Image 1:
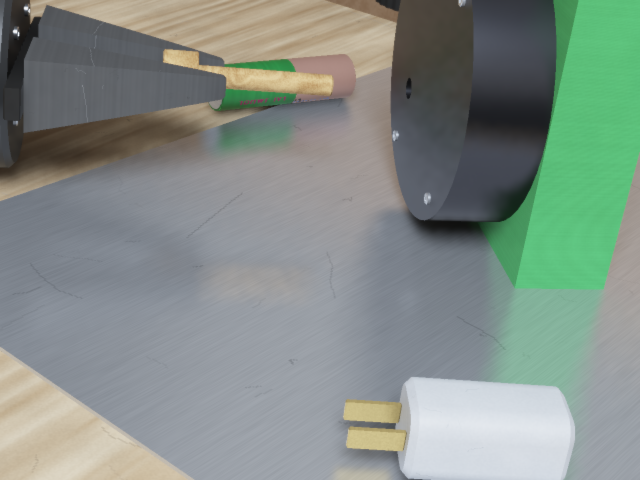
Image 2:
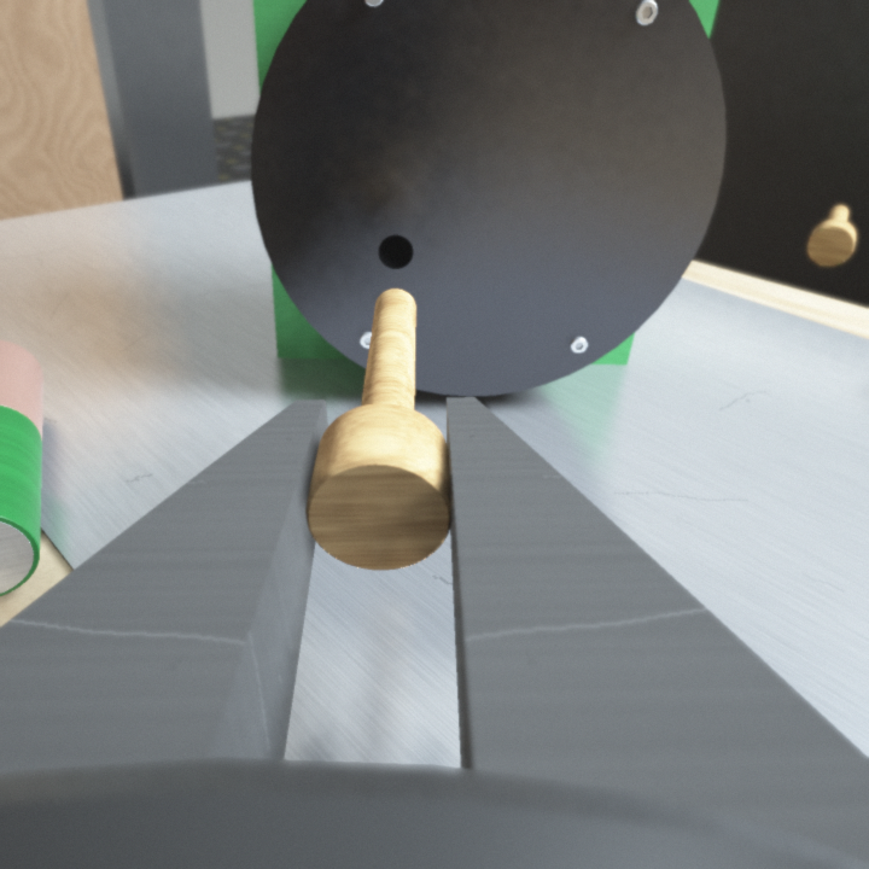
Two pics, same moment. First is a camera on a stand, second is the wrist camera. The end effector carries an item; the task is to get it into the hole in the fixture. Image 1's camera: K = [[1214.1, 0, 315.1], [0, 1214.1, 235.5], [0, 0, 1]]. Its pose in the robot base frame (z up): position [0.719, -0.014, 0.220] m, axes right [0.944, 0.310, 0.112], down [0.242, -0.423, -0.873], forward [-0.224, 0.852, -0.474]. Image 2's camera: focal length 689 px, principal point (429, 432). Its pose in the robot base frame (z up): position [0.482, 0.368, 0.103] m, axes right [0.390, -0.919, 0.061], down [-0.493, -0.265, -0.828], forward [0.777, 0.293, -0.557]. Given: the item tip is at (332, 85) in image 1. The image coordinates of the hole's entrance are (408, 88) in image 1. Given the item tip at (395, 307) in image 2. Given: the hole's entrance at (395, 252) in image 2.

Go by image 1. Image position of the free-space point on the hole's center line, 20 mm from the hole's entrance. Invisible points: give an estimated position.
(360, 86)

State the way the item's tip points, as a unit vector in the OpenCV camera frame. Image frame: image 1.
[0.99, 0.05, 0.14]

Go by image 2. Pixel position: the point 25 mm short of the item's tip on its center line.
(391, 364)

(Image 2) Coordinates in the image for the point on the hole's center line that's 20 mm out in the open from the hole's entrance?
(398, 283)

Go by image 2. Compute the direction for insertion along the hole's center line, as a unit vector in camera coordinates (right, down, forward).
[-0.07, -0.56, 0.83]

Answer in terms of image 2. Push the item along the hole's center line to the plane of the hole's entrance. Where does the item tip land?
(391, 254)

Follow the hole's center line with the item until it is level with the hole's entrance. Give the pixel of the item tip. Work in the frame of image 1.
(407, 89)

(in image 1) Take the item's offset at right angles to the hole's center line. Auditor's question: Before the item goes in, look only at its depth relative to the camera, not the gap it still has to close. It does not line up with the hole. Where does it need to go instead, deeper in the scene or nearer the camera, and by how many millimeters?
Nearer the camera, 1 mm

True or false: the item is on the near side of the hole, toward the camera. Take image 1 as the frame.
False

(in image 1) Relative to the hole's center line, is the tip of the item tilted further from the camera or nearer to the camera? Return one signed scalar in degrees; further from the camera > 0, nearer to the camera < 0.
-3
